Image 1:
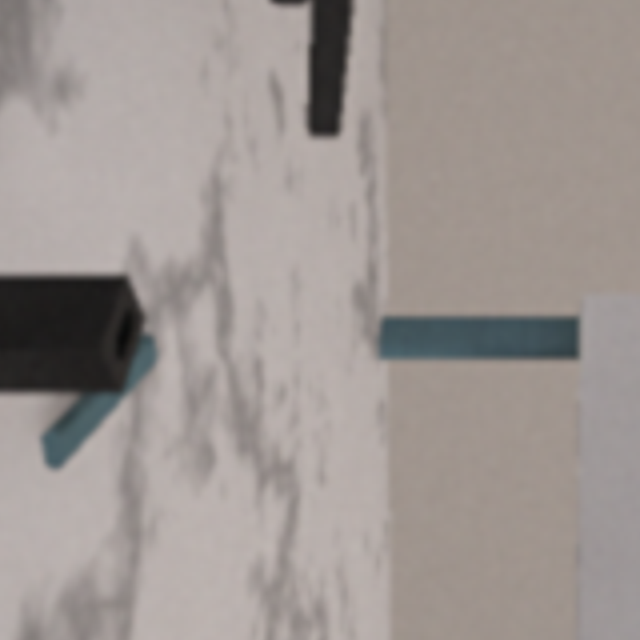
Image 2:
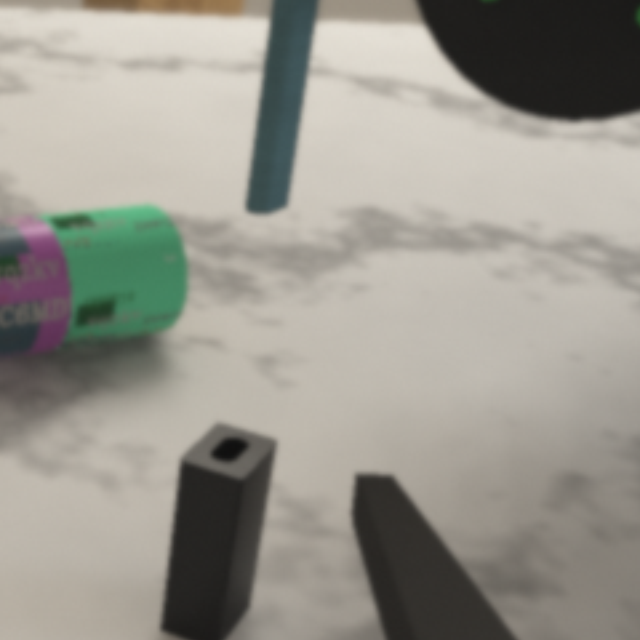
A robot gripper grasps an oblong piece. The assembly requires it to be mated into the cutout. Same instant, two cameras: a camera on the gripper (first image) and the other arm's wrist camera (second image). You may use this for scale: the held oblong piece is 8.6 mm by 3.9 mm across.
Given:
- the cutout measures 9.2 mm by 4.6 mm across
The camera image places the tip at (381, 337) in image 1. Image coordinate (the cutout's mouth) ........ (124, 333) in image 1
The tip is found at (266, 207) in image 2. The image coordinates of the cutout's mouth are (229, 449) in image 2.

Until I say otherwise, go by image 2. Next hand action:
Turn the oblong piece 9° counterclockwise, as seen from its back end. Move the oblong piece 0.9 mm closer to the camera. Then push it straight in.
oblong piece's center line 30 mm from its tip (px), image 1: (575, 337)
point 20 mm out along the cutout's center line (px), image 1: (255, 333)
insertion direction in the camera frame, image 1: [-1.00, 0.00, -0.02]
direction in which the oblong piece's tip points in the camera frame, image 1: [-1.00, 0.00, -0.02]
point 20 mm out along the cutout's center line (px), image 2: (246, 334)
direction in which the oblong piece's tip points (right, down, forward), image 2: [-0.08, 0.86, 0.50]
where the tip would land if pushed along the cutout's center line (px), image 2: (232, 447)
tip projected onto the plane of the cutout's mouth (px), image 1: (123, 338)
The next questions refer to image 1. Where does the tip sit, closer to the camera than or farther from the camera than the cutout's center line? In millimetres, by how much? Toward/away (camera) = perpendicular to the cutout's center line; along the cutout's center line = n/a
closer, 0.6 mm
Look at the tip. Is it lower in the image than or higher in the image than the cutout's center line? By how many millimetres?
lower, 0.7 mm
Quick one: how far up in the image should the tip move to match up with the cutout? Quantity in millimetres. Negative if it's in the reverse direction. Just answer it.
0.7
